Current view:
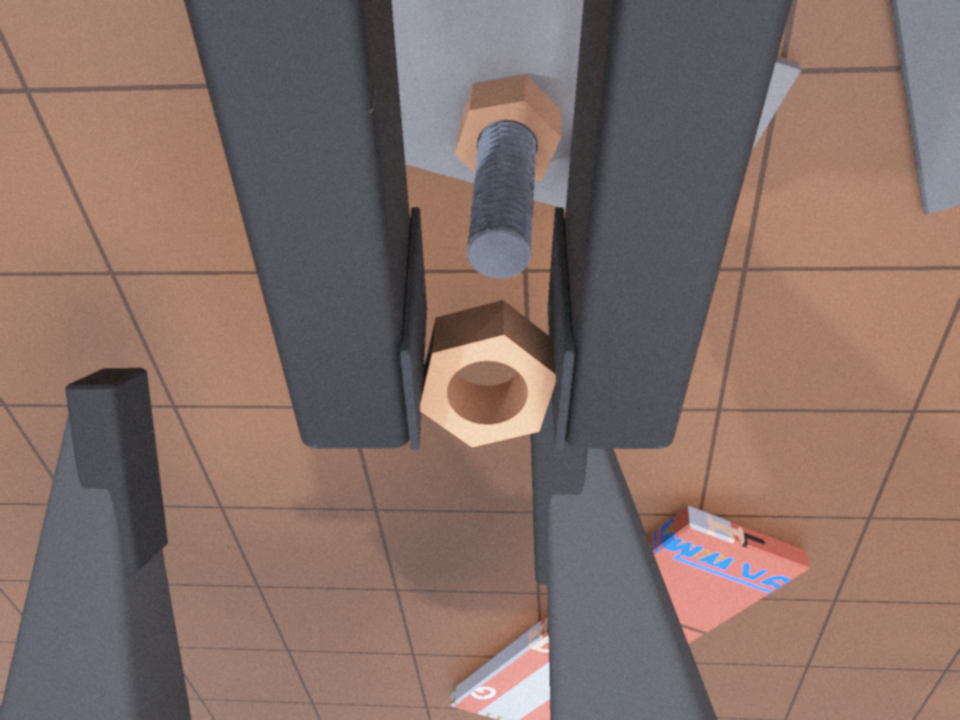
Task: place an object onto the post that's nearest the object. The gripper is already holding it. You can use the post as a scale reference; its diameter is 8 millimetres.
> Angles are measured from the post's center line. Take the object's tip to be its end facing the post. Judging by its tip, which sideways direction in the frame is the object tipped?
Left
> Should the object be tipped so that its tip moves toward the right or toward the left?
Its tip should move toward the right.
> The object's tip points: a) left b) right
a
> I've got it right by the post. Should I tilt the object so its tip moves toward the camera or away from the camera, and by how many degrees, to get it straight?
Tip toward the camera, 12°
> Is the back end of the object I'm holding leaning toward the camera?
Yes.
